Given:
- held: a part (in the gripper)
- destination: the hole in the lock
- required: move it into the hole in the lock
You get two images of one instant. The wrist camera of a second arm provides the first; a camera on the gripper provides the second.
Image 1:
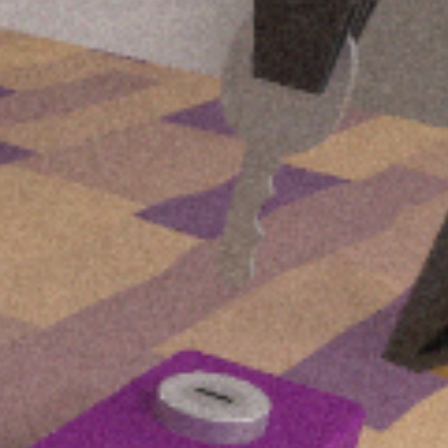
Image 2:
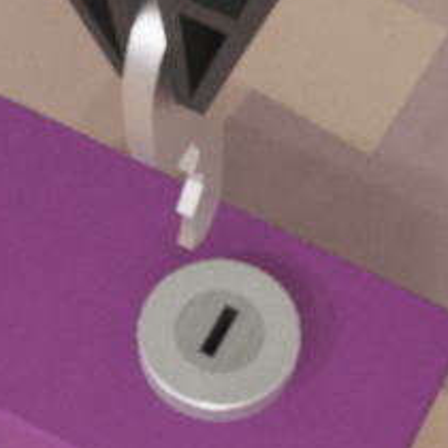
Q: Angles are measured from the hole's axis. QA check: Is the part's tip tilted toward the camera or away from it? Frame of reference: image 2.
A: The tip is tilted 4° away from the camera.

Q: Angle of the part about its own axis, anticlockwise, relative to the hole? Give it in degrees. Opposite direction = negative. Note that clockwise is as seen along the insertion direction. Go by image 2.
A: +2

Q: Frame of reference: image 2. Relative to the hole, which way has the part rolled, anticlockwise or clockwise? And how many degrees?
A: Anticlockwise, 2°

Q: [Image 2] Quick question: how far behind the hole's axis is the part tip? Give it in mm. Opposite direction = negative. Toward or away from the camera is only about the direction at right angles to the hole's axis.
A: +1.7

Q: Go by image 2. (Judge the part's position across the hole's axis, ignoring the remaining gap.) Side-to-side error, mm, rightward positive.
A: -3.5 mm

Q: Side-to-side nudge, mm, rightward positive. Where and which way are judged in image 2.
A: 3.5 mm

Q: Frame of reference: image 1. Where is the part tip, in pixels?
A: [230, 284]

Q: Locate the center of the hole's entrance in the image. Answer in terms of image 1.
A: [214, 395]

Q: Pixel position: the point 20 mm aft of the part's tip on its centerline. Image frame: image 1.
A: [255, 193]

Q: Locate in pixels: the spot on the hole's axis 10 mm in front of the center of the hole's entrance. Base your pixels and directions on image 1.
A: [222, 355]

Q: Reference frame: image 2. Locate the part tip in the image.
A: [199, 229]

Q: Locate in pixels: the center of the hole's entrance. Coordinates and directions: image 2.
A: [219, 331]

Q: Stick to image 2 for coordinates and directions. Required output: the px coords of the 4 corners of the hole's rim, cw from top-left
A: [225, 304], [240, 311], [213, 359], [198, 351]

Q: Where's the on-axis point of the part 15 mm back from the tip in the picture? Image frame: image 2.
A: [200, 172]

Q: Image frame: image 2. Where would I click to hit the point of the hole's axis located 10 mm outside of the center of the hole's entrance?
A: [221, 303]

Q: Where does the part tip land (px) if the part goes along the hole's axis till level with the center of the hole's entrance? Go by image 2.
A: [198, 320]

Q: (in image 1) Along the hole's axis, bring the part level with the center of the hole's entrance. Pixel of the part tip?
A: [207, 400]

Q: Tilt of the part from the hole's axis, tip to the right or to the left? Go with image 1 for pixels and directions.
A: Left

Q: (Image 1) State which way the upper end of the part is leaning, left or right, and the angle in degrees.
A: Right, 4 degrees
